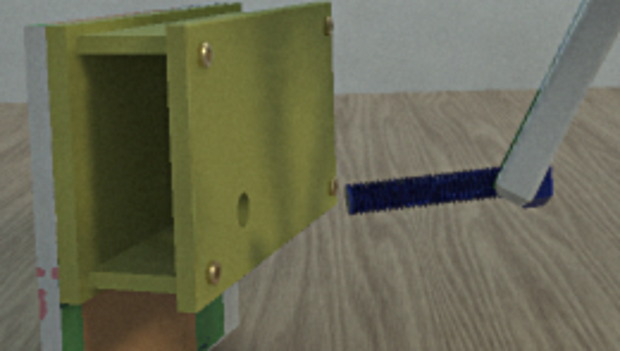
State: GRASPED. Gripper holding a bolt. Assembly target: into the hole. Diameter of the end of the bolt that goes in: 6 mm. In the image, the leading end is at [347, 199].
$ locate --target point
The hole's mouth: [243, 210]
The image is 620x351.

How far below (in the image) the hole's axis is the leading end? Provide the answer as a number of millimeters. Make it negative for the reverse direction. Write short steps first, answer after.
Leading end at [347, 199], hole at [243, 210]
Gap along the axis ≈ 21.0 mm
Pushed straight in, it lands at [237, 195]
Its miss has a component of 14.3 px up in the image
Scale that way ≈ 5.44 px/mm
Offset = 14.3 / 5.44 = 2.6 mm
So: -2.6

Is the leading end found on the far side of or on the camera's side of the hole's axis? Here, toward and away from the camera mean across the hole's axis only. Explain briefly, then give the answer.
Leading end at [347, 199], hole at [243, 210]
Gap along the axis ≈ 21.0 mm
Pushed straight in, it lands at [237, 195]
Its miss has a component of 6.9 px towards the camera
Scale that way ≈ 1.95 px/mm
Offset = 6.9 / 1.95 = 3.5 mm
So: Camera's side

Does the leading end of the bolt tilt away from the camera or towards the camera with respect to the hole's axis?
Towards

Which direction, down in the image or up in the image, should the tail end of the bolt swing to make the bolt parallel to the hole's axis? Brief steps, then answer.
Leading end at [347, 199]
30 mm back along its center line: [509, 181]
If it were straight, that would be at [517, 206]
The difference has a component of 26.2 px up in the image
At about 5.72 px/mm, that's 26.2 / 5.72 = 4.6 mm
Its tail end leans asin(4.6 / 30) = 9° that way, so its leading end points down in the image
So: Down

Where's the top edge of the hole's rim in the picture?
[244, 192]

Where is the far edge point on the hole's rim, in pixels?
[249, 210]

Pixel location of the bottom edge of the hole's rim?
[242, 227]

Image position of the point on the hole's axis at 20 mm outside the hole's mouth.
[346, 214]

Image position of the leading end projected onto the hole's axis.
[352, 214]

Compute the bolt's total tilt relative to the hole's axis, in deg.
26°
